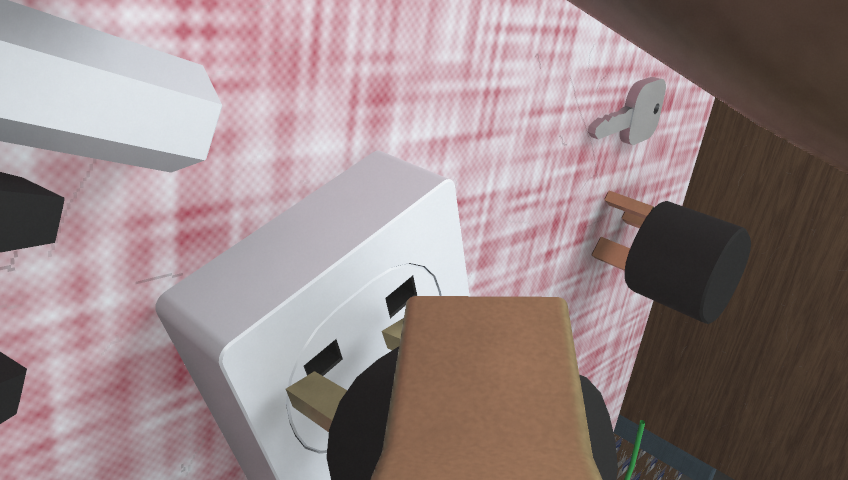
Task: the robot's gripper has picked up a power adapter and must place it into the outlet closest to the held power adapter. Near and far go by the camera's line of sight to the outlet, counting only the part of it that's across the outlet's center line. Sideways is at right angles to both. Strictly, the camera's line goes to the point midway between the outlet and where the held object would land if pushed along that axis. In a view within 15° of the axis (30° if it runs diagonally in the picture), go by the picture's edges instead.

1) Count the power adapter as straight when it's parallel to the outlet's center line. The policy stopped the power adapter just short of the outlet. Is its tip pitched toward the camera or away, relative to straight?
Its tip is pitched away from the camera.
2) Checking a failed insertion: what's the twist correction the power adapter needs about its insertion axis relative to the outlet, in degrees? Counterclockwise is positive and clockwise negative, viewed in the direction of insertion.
7°
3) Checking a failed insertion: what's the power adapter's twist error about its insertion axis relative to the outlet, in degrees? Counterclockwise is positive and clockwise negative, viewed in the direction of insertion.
-7°
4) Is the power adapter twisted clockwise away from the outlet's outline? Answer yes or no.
Yes
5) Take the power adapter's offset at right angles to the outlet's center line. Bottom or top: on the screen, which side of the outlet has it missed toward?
bottom
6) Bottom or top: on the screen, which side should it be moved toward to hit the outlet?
top
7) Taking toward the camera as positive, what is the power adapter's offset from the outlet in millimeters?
4.6 mm
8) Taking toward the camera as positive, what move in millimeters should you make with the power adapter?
-4.6 mm
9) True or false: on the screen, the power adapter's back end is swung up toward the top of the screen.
True
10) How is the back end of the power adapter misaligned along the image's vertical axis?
Tilted up
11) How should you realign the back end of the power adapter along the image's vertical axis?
Tilt it down
